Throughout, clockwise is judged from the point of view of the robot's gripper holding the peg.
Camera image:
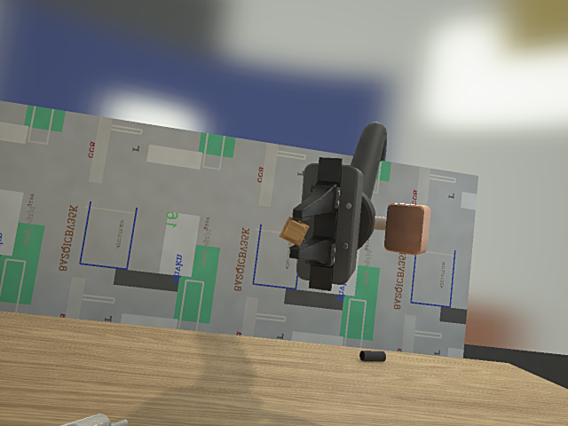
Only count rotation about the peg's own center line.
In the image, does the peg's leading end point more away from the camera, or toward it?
Toward

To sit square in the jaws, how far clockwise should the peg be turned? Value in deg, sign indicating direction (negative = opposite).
+21.9

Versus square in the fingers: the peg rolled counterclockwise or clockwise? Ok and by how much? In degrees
Counterclockwise, 21.9 degrees
